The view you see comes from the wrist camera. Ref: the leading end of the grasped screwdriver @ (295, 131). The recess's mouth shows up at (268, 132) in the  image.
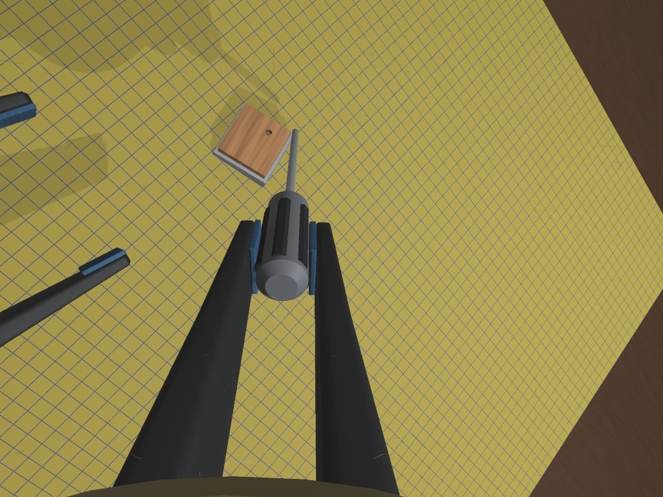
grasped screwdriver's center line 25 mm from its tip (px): (293, 148)
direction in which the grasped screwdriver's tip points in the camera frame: [-0.03, -0.56, 0.83]
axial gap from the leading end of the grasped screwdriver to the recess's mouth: 3.3 mm
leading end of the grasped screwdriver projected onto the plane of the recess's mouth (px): (294, 133)
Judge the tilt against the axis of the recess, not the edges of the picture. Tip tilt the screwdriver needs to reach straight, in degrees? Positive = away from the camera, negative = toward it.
-39°
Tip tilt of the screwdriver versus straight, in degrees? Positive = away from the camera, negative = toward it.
+39°
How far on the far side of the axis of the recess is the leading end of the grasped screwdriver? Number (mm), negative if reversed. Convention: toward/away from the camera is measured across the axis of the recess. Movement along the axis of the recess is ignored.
4.7
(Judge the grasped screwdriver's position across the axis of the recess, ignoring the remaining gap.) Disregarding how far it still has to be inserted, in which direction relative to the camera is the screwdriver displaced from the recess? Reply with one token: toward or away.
away
